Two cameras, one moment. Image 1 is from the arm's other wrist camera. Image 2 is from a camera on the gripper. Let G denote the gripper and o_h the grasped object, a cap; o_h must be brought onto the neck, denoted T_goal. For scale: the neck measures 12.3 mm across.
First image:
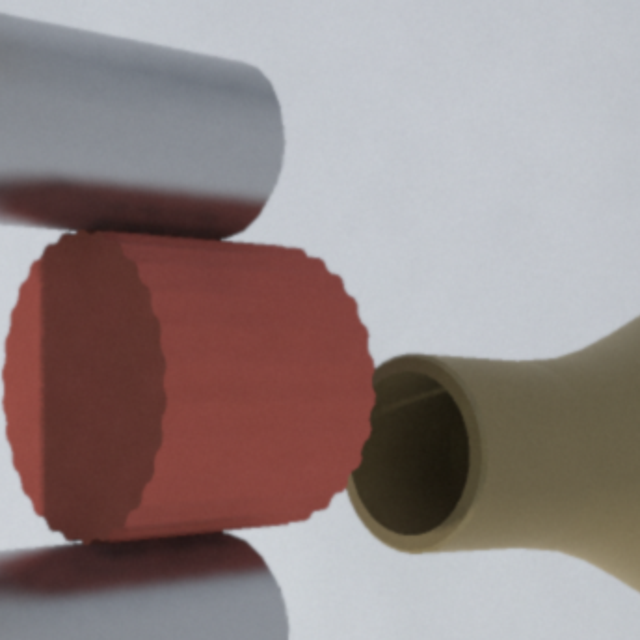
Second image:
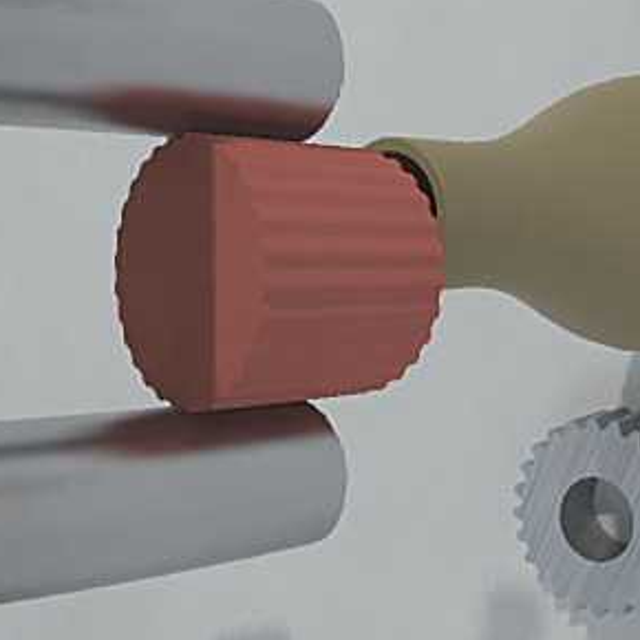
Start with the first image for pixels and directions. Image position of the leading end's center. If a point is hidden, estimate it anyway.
[272, 385]
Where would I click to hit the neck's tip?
[405, 453]
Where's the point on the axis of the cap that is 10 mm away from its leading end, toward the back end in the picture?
[137, 386]
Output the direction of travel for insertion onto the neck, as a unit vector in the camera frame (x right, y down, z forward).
[0.86, 0.04, 0.51]
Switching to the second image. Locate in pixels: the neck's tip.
[387, 215]
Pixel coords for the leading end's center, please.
[353, 271]
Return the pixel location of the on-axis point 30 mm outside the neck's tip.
[34, 222]
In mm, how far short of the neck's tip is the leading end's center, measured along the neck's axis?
7.7 mm
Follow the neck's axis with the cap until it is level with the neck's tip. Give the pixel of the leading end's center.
[425, 266]
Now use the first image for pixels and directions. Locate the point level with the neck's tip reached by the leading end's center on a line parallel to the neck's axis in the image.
[365, 389]
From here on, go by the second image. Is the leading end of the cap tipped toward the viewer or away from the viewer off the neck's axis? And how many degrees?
3° toward
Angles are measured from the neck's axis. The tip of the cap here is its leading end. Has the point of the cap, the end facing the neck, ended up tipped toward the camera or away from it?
Toward the camera
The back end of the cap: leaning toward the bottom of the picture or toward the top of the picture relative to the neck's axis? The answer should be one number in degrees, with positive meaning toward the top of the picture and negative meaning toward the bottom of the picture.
+2
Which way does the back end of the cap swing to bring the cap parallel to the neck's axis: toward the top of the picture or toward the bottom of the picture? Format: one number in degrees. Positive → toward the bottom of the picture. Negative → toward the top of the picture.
+2
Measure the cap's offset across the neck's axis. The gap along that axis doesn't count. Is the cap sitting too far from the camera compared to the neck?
No
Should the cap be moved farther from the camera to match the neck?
Yes
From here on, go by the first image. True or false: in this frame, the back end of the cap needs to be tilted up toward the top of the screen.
True
